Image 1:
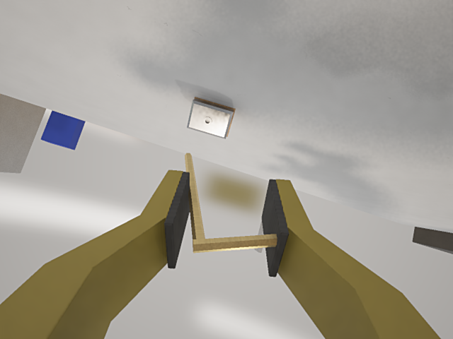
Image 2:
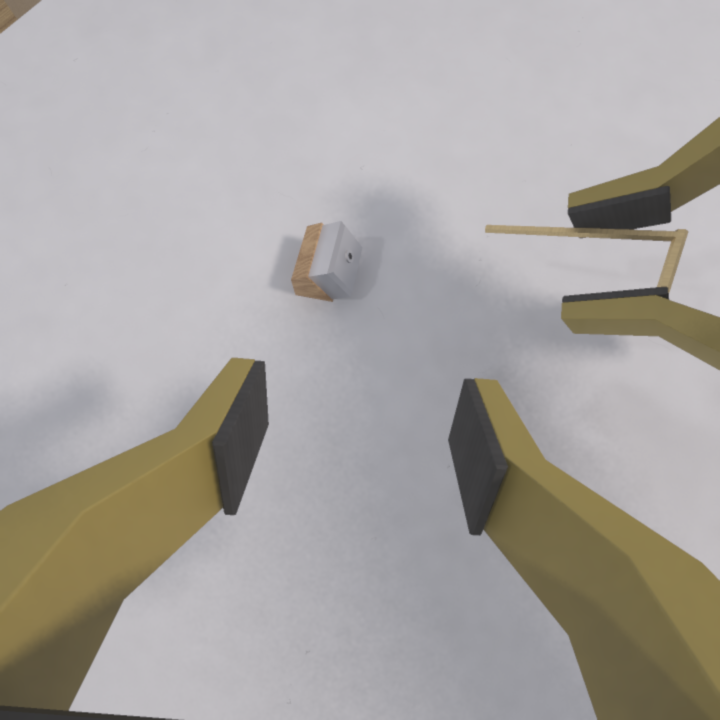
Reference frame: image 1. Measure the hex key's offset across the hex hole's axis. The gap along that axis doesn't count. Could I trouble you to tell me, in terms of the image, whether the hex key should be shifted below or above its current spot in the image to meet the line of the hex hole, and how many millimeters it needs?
Above, 3 mm
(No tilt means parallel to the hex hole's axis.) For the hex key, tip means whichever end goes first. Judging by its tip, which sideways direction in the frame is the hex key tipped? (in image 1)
Left
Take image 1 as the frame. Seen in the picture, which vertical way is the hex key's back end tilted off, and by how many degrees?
Down, 4°
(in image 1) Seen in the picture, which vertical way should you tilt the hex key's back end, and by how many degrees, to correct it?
Up, 4°
